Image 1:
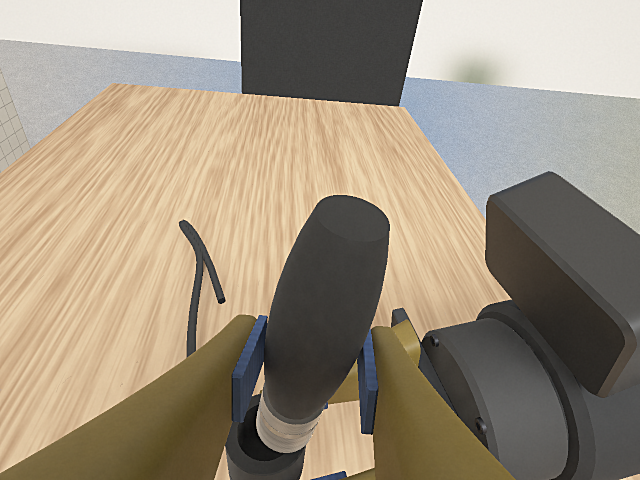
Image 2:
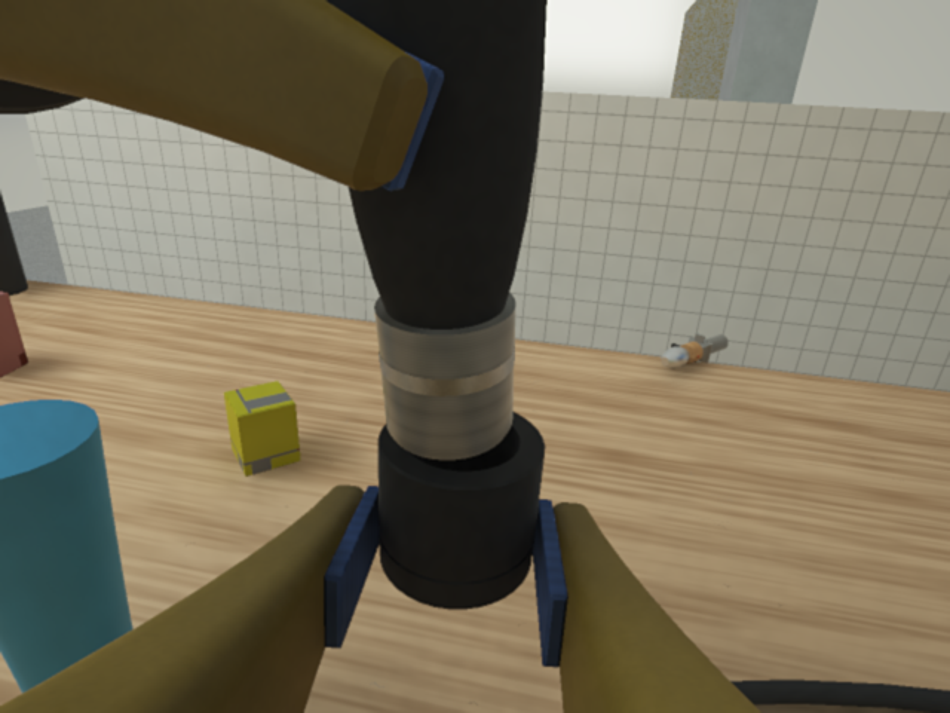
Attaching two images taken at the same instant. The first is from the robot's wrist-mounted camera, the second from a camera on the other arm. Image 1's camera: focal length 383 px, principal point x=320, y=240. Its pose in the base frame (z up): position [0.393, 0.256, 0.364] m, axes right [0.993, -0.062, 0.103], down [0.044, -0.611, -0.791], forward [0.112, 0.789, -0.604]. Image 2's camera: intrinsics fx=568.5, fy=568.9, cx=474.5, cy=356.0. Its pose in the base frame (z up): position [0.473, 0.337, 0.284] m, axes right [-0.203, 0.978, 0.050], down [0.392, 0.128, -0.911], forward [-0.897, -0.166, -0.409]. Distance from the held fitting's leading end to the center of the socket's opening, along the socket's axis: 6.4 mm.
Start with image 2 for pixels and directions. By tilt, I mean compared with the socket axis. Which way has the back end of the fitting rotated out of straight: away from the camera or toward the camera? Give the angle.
Toward the camera, 6°

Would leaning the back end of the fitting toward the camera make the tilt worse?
Yes

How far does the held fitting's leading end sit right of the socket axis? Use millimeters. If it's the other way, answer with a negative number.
-2.1

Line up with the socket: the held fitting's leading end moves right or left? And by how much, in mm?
Right, 2.1 mm

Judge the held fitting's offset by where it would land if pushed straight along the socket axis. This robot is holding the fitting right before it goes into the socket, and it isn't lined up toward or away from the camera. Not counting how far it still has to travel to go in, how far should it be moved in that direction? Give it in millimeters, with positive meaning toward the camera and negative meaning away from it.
-5.8 mm

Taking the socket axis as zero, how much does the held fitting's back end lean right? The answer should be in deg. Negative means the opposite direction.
-4
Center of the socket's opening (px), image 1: x=266, y=430
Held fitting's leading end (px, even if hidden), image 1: x=285, y=422
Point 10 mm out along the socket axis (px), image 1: x=266, y=415
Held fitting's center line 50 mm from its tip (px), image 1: x=315, y=330
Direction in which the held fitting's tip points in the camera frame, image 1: [-0.21, 0.76, 0.62]
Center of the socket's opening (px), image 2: x=462, y=437
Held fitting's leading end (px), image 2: x=449, y=421
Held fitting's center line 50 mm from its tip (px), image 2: x=436, y=55
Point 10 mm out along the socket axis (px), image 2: x=464, y=384
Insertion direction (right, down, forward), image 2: [-0.05, 0.92, 0.40]
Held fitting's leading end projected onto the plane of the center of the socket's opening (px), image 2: x=448, y=456
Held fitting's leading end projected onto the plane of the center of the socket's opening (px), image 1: x=284, y=432

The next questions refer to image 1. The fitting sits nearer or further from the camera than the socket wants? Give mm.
Nearer, 0.8 mm.

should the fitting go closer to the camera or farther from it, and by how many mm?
farther from the camera, 0.8 mm
